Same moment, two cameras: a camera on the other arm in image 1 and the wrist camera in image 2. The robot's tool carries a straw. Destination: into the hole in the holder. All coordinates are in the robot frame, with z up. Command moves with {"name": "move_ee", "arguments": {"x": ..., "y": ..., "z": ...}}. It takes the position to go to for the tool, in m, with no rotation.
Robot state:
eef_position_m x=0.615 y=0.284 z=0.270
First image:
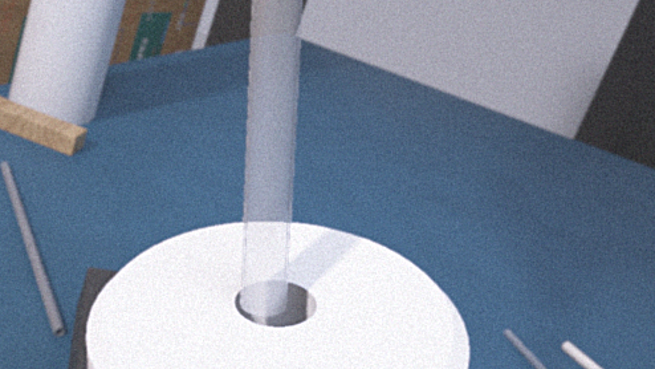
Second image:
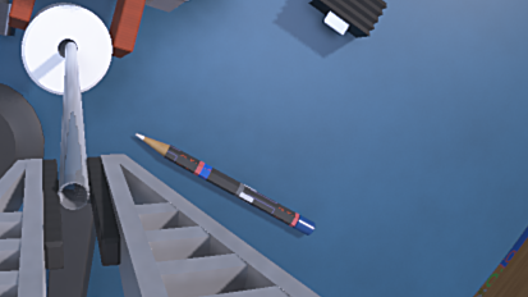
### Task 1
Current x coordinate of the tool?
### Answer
0.615

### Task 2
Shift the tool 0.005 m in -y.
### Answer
{"name": "move_ee", "arguments": {"x": 0.615, "y": 0.279, "z": 0.270}}
